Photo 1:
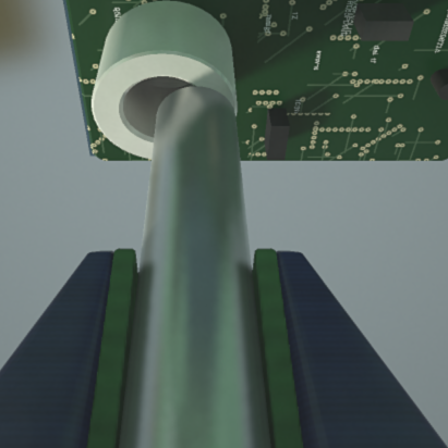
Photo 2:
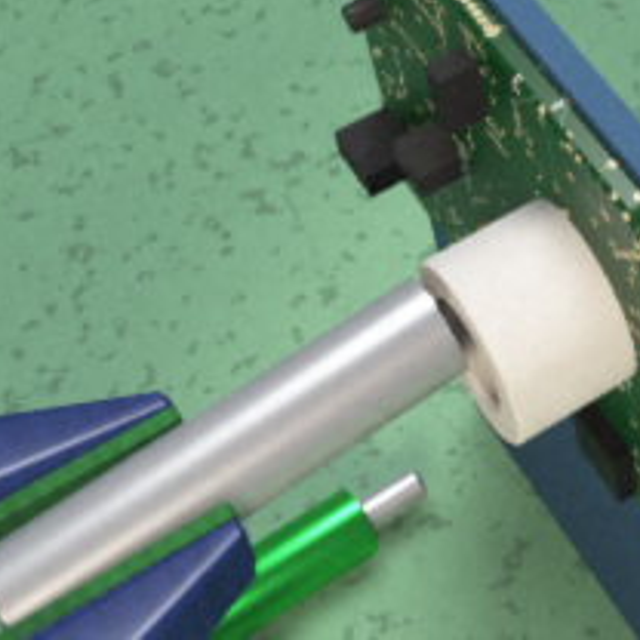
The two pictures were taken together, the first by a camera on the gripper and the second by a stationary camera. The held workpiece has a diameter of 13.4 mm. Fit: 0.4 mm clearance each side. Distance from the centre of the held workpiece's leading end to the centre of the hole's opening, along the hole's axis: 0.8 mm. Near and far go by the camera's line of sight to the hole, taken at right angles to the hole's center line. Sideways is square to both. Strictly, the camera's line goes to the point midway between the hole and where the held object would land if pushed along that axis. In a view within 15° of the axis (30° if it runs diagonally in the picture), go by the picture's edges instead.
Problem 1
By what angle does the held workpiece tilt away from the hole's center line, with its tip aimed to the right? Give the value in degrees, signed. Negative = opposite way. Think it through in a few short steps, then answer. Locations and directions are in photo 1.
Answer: Tip at (196, 119)
30 mm back along its center line: (195, 267)
If it were straight, that would be at (196, 283)
The difference has a component of 2.0 px to the left
At about 8.23 px/mm, that's 2.0 / 8.23 = 0.2 mm
Its rear end leans asin(0.2 / 30) = 0° that way
Answer: 0
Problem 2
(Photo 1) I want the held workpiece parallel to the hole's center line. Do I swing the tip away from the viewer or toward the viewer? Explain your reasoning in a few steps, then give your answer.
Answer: If it were straight, the held workpiece would be seen about 42° from end-on
It's seen about 36° from end-on
Its rear end leans 42 - 36 = 6° toward the viewer, so its tip points away from the viewer
Answer: toward
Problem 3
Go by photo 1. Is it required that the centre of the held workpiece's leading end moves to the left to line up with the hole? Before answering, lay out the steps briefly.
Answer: Tip at (196, 119), hole at (164, 111)
Gap along the axis ≈ 0.8 mm
Pushed straight in, it lands at (196, 116)
Its miss has a component of 31.7 px to the right
Scale that way ≈ 5.91 px/mm
Offset = 31.7 / 5.91 = 5.4 mm
Answer: yes
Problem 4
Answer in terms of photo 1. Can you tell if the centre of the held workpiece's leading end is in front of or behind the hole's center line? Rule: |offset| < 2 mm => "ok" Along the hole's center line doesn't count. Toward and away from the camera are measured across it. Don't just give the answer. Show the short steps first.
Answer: Photo 1: tip at (196, 119), hole at (164, 111)
Photo 2: tip at (439, 323), hole at (468, 354)
Let g be the gap along the axis, d the offset away from photo 1's camera, and s the offset to the right in photo 1
s ≈ 5.4 mm
In photo 1 it looks 1.0 mm out along the axis: 0.66 g + 0.75 d - 0.03 s = 1.0
In photo 2 it looks 1.2 mm out along the axis: 0.98 g - 0.15 d + 0.1 s = 1.2
Solving: g = 0.8 mm, d = 0.8 mm
Answer: ok
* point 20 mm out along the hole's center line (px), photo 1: (157, 206)
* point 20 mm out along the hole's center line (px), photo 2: (316, 442)
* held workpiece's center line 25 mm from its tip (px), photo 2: (254, 444)
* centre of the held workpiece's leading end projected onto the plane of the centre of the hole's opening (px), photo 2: (446, 319)
